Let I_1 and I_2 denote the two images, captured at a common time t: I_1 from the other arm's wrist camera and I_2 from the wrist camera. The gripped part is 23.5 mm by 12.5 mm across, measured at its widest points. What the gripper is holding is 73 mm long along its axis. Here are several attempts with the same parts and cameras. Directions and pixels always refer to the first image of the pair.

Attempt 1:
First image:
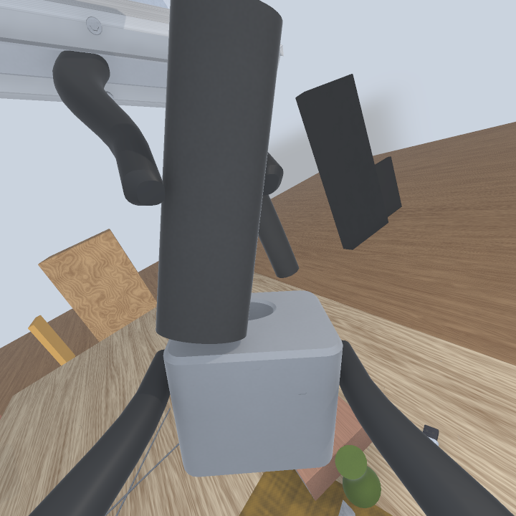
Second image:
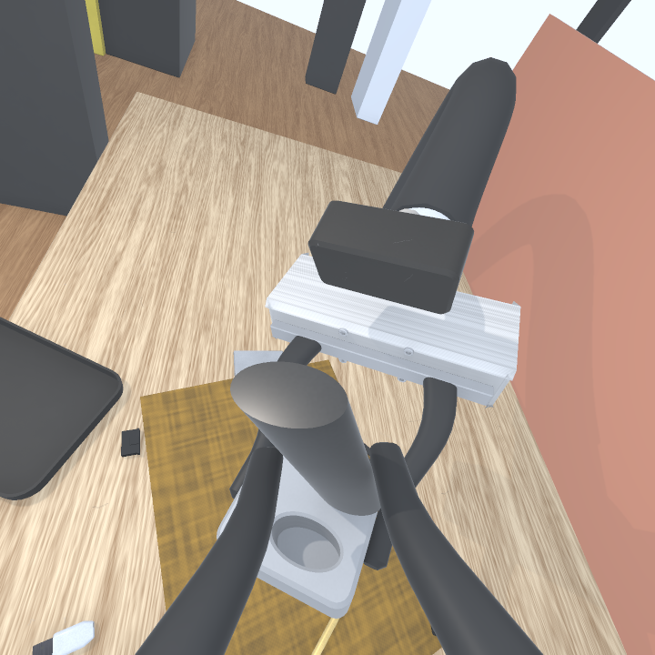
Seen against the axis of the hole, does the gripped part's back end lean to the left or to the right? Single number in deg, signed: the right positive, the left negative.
10
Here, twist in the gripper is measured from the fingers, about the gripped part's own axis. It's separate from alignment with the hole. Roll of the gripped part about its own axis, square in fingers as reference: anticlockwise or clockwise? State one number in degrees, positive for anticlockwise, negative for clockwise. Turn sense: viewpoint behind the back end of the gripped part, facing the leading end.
-22
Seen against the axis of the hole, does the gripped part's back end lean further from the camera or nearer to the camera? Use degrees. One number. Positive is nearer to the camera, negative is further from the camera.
-7
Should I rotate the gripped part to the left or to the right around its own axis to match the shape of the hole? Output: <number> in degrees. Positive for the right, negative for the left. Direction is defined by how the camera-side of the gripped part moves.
-2
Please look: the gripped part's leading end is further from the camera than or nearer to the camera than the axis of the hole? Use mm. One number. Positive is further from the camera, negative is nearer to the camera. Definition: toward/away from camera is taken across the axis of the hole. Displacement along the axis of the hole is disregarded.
-16.6
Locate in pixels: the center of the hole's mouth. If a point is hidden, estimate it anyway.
[237, 308]
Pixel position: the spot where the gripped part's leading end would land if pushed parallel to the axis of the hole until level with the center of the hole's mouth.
[203, 344]

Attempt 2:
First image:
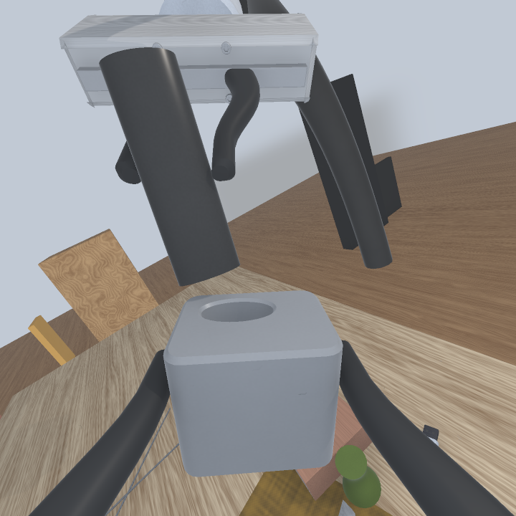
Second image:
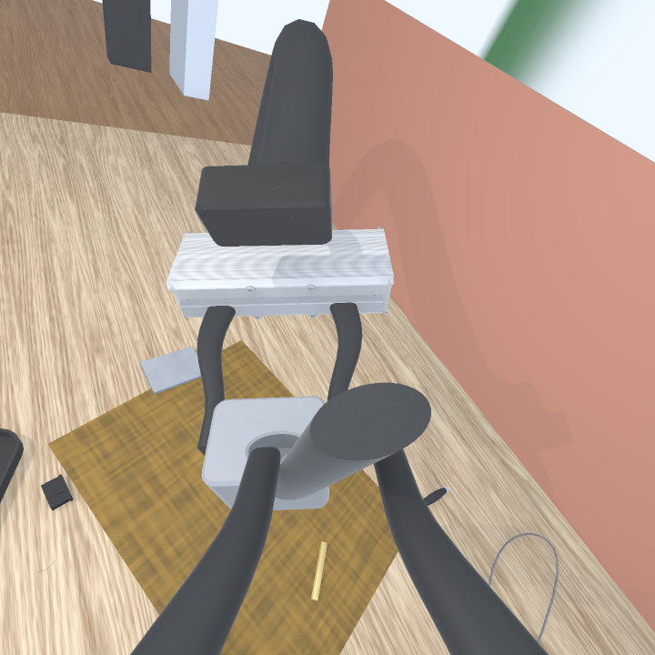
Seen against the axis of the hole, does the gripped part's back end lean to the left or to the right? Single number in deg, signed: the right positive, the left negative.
-13
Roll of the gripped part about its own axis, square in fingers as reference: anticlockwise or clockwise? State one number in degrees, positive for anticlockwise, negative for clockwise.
17
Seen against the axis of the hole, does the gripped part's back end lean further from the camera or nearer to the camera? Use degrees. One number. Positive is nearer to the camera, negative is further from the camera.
-10
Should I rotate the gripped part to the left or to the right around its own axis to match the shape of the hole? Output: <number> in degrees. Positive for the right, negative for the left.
-18
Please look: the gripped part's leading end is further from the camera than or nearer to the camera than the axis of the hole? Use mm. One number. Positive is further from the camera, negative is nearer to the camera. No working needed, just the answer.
14.1
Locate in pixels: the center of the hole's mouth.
[237, 308]
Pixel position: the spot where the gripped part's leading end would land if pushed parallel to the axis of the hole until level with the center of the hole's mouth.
[212, 292]

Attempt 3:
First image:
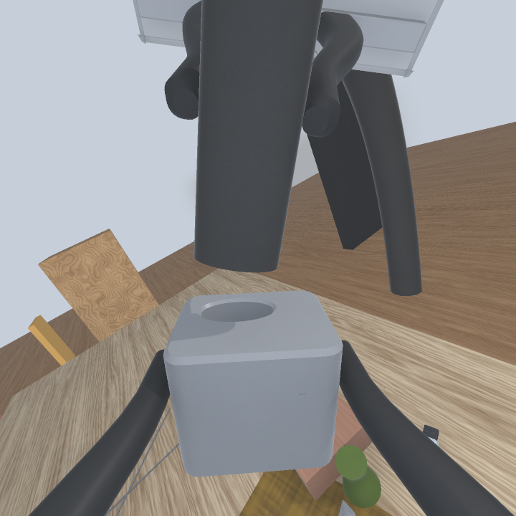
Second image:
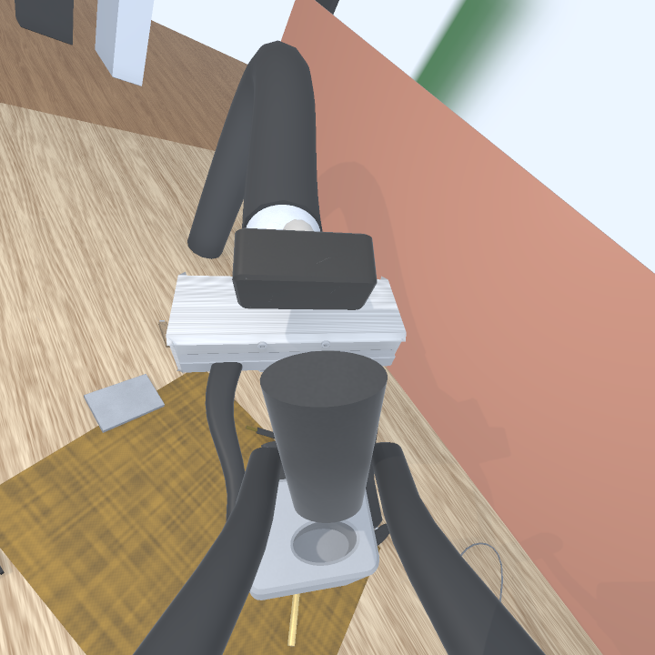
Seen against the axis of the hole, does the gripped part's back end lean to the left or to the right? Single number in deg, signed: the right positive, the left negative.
8
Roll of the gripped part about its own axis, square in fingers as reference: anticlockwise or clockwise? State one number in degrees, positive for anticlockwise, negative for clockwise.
0
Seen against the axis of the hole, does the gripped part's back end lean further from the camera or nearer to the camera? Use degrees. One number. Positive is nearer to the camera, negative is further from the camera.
5
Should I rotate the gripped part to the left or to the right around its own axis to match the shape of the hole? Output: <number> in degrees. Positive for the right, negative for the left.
7
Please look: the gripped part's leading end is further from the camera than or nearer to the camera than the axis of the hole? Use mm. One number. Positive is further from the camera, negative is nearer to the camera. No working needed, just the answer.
-8.2
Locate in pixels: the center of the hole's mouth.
[237, 308]
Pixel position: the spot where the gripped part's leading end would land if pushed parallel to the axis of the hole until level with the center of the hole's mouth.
[239, 322]

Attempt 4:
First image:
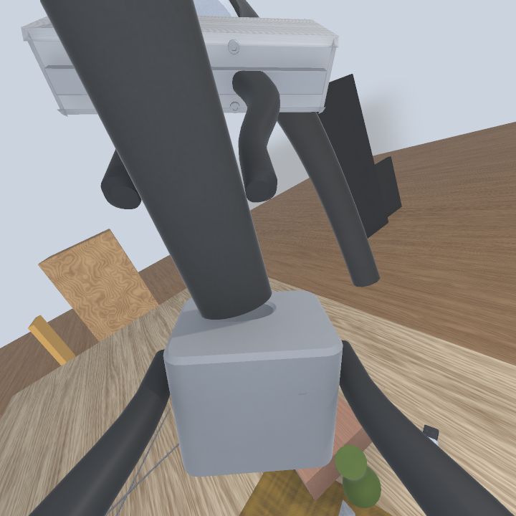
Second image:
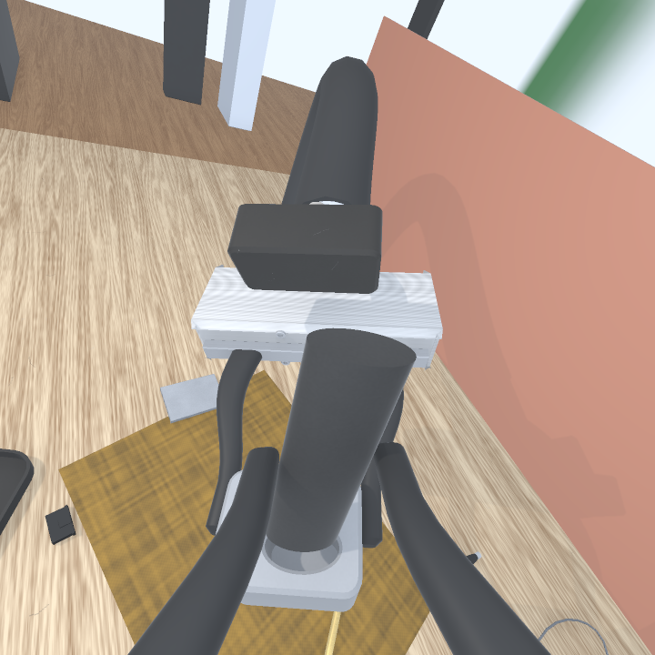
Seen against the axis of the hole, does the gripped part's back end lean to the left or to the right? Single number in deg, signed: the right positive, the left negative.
-13
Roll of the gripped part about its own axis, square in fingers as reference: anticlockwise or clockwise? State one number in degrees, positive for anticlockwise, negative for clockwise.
2
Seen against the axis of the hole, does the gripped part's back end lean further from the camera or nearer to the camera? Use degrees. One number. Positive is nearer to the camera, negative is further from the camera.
14
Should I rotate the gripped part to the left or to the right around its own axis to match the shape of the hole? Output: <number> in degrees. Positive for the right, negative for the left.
-5
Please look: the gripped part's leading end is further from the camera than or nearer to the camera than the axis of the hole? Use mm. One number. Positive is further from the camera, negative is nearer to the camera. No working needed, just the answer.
-3.2
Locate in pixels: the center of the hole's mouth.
[237, 308]
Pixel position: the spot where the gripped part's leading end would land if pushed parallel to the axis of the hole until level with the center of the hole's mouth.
[236, 314]

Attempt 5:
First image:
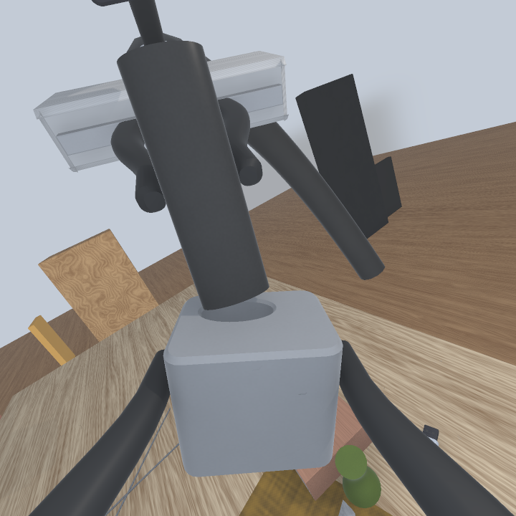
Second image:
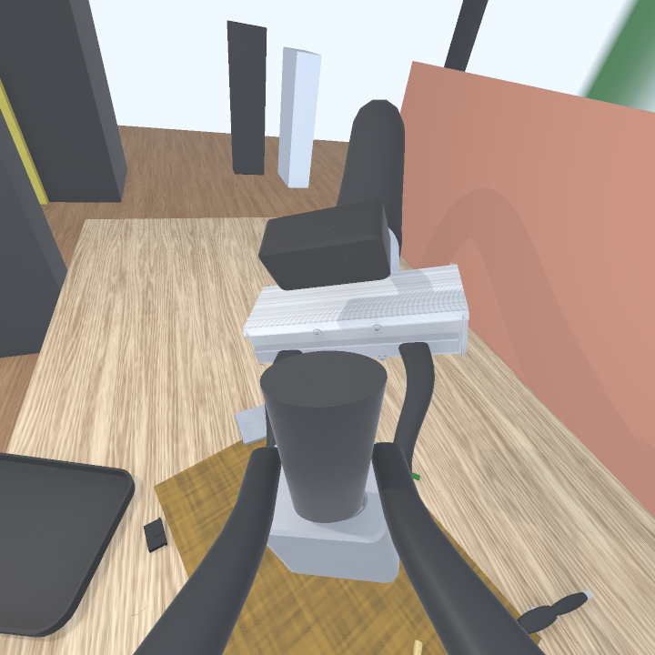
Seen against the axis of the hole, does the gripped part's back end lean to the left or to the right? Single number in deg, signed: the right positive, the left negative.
-13
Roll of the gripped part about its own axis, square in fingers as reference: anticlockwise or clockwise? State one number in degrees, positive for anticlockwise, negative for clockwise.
2
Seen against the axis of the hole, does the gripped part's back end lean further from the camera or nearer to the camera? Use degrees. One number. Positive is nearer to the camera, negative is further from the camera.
-7
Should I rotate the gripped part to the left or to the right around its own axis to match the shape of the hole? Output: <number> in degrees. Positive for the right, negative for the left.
-11
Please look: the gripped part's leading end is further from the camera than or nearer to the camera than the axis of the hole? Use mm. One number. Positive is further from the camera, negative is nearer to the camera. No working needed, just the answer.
2.7
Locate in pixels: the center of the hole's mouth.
[237, 308]
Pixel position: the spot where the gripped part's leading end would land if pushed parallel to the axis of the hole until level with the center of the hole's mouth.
[237, 304]

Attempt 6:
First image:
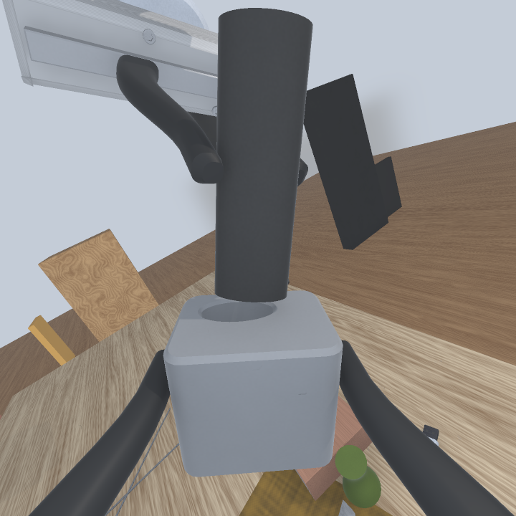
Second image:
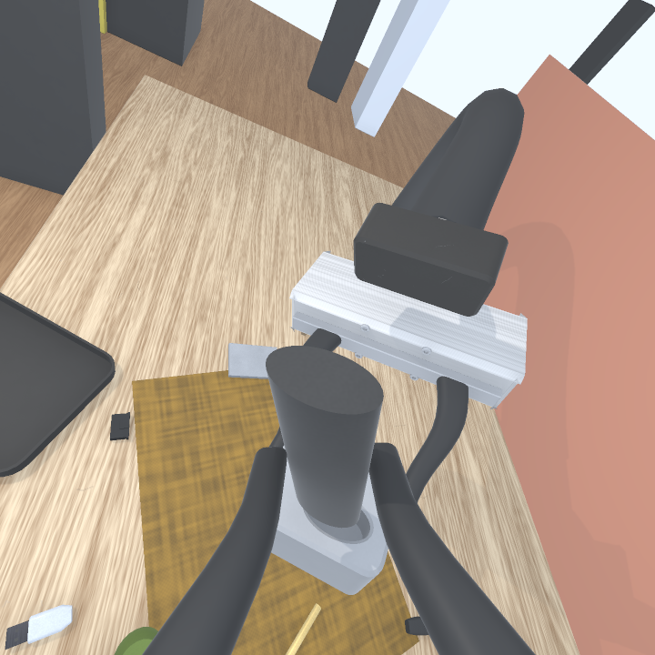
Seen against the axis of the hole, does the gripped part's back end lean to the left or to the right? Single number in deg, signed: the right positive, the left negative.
5
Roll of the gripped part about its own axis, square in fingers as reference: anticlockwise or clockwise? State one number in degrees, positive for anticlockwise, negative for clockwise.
-28
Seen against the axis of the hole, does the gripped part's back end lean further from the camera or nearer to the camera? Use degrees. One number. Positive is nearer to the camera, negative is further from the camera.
-3
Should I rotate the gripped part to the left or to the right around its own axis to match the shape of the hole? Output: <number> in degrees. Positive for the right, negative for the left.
3
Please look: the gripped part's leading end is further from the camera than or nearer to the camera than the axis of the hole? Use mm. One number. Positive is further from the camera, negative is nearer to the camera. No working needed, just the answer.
-0.4
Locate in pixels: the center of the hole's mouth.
[237, 308]
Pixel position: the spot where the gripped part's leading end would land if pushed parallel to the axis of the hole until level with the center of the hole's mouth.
[251, 308]
